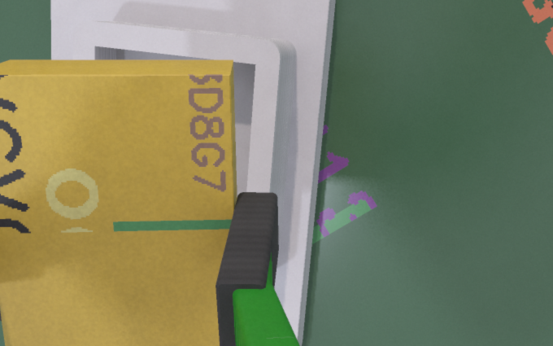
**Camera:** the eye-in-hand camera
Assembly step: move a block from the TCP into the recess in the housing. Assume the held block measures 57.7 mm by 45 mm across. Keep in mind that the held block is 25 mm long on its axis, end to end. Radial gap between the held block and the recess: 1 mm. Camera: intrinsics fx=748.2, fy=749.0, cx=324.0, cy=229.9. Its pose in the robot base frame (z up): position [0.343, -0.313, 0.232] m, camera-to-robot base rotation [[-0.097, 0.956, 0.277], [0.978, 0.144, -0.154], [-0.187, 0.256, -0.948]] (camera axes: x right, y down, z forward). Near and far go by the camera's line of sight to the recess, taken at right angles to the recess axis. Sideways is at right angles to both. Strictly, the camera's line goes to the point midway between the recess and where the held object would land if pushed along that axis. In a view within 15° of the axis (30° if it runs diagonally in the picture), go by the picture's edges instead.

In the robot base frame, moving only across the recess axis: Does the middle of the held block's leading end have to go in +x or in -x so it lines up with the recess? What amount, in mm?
3.1 mm +x
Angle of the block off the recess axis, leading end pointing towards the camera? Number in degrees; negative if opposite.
-13.2
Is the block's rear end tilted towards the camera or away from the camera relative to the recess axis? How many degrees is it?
13.2 deg towards
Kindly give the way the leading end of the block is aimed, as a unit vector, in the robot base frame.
[-0.04, -0.28, -0.96]
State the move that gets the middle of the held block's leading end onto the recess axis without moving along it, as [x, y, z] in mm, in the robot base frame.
[3.1, -12.7, 0.0]
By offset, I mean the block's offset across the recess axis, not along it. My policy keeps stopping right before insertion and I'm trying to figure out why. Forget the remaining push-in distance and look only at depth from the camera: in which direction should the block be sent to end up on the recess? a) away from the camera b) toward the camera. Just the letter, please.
a
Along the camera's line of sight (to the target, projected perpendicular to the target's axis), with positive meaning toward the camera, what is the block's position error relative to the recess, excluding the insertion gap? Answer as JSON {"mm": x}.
{"mm": 12.5}
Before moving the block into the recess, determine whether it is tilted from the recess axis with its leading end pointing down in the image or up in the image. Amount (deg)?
10.1 deg up
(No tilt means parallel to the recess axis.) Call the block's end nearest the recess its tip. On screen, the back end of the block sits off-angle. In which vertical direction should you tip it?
Up
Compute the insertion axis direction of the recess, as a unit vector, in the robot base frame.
[0.00, 0.00, -1.00]
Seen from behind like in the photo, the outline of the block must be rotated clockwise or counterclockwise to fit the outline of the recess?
clockwise
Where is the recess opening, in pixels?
(169, 160)
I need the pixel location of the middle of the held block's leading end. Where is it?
(133, 194)
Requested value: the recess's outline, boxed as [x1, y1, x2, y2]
[92, 46, 255, 271]
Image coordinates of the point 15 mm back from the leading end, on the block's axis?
(122, 215)
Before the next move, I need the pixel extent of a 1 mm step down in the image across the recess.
3.5
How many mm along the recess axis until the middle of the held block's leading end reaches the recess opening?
52.3 mm
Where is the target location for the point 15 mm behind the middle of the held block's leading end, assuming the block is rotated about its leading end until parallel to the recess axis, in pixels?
(100, 210)
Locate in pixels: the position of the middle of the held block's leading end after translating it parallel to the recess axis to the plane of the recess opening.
(212, 156)
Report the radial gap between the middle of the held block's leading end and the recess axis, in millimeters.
13.1
